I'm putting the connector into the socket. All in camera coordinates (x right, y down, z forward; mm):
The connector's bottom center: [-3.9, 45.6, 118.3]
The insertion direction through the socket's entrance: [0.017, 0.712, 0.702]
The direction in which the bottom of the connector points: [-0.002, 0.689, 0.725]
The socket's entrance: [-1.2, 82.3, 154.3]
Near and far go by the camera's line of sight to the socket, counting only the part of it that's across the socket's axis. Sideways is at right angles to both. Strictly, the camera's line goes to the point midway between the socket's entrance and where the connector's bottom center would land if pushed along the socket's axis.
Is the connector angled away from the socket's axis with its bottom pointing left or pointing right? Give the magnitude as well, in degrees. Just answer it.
left, 1°

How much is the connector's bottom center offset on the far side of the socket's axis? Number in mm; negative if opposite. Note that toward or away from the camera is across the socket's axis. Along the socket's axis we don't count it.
0.3

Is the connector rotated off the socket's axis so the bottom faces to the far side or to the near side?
far side

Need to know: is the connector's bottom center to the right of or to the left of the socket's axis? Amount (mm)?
left, 1.8 mm
